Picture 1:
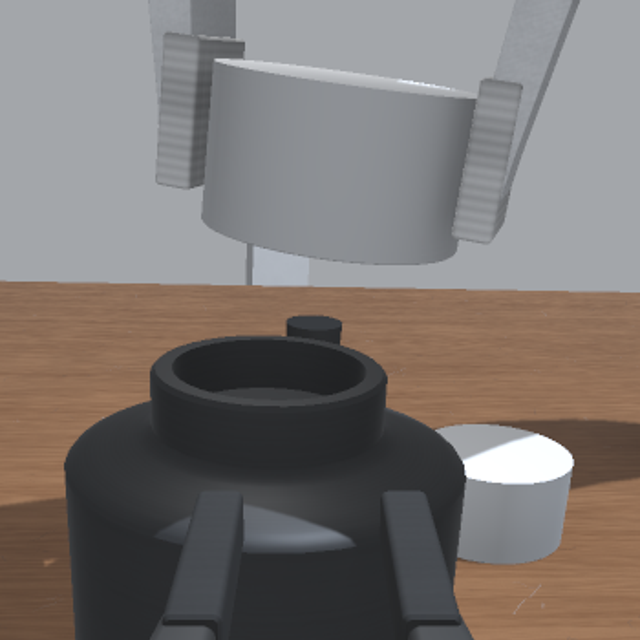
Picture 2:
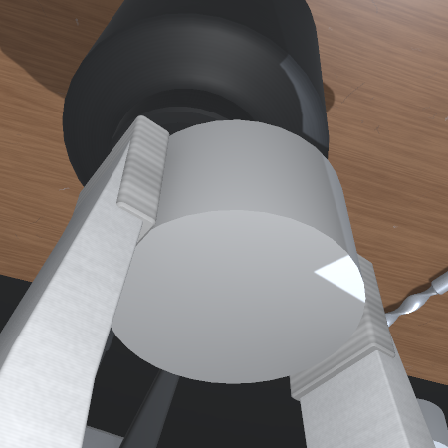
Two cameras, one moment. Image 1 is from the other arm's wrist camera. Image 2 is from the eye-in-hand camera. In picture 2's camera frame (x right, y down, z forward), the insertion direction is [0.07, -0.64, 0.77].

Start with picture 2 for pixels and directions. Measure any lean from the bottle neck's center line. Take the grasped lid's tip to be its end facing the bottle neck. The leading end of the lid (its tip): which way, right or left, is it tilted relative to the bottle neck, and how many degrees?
Left, 4°
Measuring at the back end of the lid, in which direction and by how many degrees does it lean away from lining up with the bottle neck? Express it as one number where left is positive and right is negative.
-4°
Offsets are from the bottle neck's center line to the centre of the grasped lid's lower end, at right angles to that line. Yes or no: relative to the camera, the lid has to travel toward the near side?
No
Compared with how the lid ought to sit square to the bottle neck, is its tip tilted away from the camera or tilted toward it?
Toward it
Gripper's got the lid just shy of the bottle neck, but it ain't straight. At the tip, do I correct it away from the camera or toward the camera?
Away
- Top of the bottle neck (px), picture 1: [269, 366]
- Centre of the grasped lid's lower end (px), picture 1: [329, 232]
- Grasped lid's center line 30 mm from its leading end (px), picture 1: [349, 82]
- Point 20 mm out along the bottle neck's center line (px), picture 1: [272, 272]
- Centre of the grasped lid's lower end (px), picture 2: [234, 215]
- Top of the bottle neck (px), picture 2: [186, 185]
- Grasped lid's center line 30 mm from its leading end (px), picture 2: [234, 307]
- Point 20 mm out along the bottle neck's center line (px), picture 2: [176, 226]
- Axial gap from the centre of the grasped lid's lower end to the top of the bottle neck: 26.0 mm
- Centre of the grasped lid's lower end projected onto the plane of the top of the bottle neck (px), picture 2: [240, 160]
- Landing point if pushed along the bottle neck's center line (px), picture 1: [323, 349]
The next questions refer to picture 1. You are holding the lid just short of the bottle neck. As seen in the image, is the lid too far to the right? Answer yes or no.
Yes
